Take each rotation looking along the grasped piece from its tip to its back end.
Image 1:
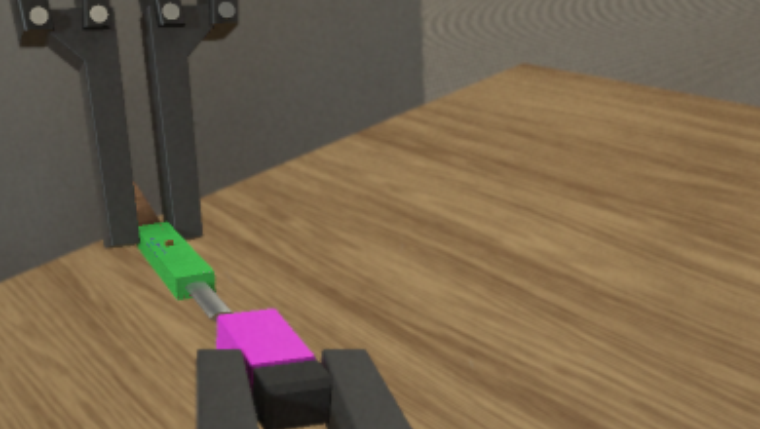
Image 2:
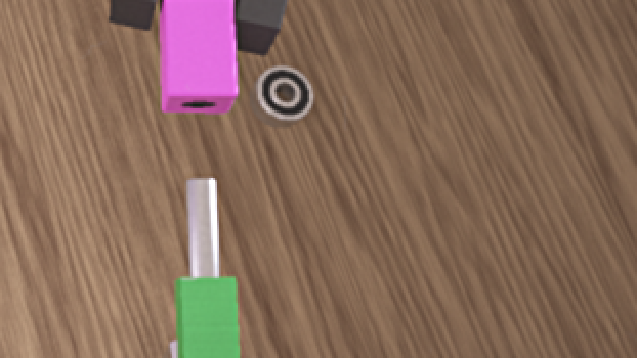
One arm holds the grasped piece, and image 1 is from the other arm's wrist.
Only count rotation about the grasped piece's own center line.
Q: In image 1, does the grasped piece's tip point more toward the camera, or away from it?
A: toward
